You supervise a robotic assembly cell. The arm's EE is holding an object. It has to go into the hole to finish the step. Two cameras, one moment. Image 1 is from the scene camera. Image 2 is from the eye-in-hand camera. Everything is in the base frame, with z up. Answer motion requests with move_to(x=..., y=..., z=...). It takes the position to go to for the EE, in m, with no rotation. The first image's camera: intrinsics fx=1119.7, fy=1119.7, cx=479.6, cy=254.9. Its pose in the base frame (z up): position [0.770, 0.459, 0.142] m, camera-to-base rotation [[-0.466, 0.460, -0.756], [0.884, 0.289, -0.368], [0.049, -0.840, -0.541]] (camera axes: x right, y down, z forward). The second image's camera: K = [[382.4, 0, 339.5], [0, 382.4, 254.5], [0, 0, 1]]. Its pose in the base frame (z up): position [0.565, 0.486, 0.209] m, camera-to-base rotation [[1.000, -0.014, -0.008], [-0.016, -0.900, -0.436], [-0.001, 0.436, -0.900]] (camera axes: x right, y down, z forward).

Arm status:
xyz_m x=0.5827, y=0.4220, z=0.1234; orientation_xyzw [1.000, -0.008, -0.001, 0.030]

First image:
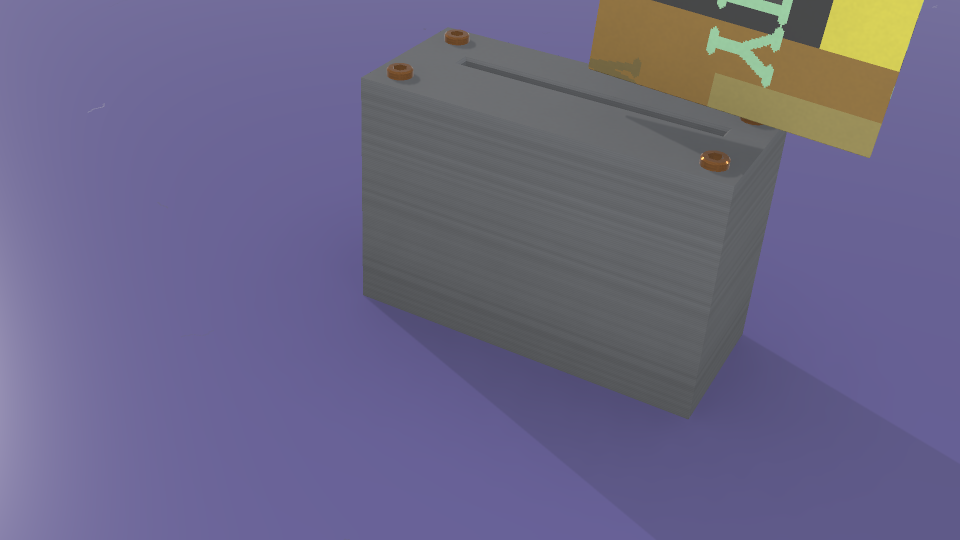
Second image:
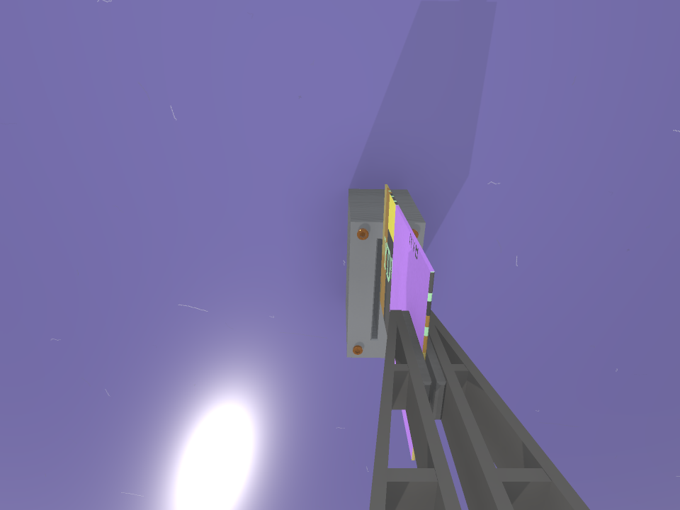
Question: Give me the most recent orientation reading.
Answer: [1.000, -0.008, -0.001, 0.030]
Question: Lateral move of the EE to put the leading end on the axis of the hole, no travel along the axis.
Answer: move_to(x=0.5814, y=0.3949, z=0.1234)
